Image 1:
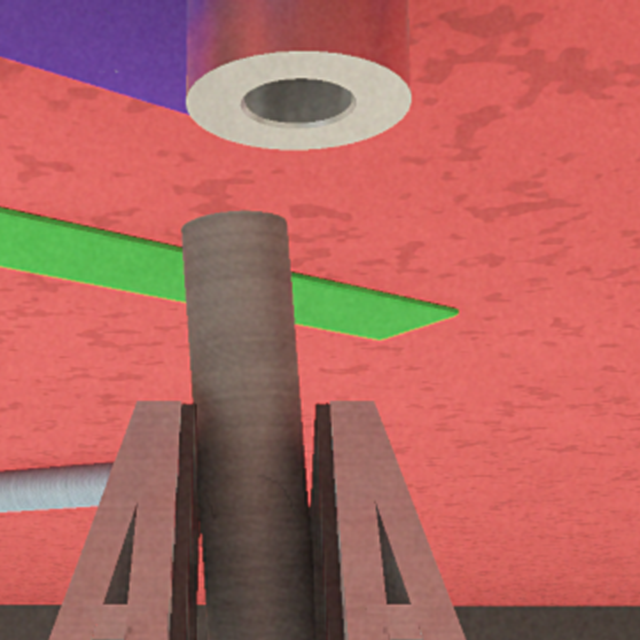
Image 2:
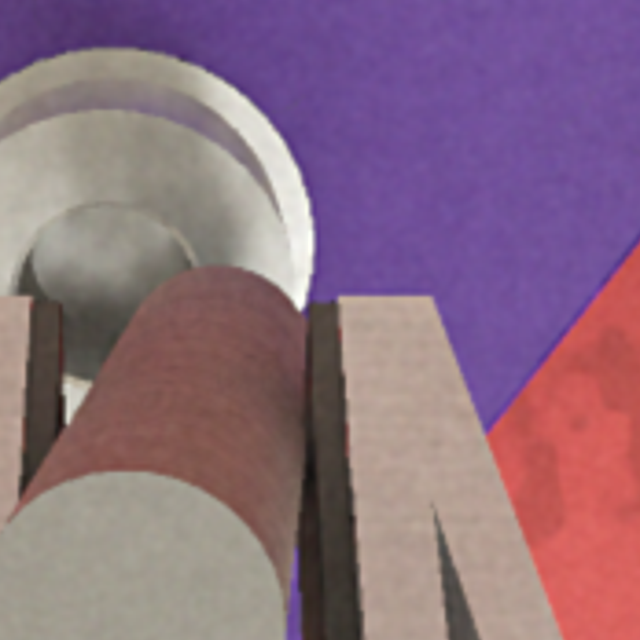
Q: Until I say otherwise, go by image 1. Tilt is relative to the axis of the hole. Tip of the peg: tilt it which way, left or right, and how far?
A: 4° to the right
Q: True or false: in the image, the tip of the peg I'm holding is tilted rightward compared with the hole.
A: False
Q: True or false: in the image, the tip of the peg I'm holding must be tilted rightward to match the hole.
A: True
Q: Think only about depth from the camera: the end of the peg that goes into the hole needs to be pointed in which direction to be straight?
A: Away from the camera
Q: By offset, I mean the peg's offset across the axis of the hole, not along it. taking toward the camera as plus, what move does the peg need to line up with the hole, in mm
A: -1.1 mm
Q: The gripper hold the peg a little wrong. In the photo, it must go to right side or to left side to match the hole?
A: Right side
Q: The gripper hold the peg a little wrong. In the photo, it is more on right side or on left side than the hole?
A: Left side
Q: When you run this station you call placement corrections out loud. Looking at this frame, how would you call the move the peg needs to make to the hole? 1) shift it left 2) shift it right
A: 2
